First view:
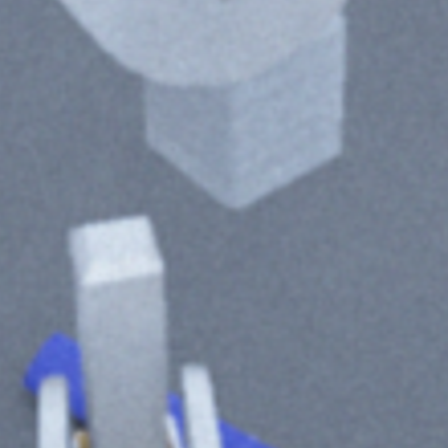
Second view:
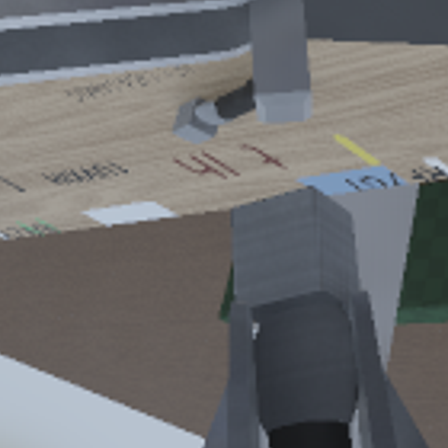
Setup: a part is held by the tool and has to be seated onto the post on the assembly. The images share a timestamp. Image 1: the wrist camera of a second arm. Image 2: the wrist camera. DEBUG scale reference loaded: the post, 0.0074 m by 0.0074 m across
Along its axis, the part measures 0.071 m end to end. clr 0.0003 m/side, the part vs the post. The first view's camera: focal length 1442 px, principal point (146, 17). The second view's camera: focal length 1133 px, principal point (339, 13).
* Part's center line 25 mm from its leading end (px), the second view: (306, 396)
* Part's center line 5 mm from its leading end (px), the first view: (242, 103)
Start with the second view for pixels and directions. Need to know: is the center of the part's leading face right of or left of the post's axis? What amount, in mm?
0.0 mm
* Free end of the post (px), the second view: (284, 113)
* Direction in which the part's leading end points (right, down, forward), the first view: [0.04, 0.83, 0.56]
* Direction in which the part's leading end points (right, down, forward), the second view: [-0.10, -0.84, 0.53]
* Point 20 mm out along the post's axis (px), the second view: (295, 258)
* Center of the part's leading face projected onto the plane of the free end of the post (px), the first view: (242, 219)
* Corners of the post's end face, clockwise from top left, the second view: (264, 106), (303, 103), (303, 120), (266, 124)
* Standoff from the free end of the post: 8.8 mm
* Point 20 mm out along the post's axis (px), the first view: (103, 66)
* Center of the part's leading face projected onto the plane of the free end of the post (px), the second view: (287, 153)
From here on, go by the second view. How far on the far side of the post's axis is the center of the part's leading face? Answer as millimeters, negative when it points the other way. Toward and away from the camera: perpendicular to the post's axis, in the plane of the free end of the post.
12.2
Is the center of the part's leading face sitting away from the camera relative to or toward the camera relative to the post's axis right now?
Away
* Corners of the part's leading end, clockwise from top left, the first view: (142, 141), (250, 86), (344, 152), (233, 214)
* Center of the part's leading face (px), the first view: (242, 147)
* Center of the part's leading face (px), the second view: (292, 210)
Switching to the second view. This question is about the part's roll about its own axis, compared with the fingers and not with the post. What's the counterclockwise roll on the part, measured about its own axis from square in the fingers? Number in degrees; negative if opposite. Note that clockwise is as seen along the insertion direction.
26
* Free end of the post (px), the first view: (114, 240)
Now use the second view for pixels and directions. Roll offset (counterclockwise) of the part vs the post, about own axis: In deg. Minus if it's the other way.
26
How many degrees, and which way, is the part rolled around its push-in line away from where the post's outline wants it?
26° counterclockwise.
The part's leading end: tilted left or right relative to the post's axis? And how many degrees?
0 degrees
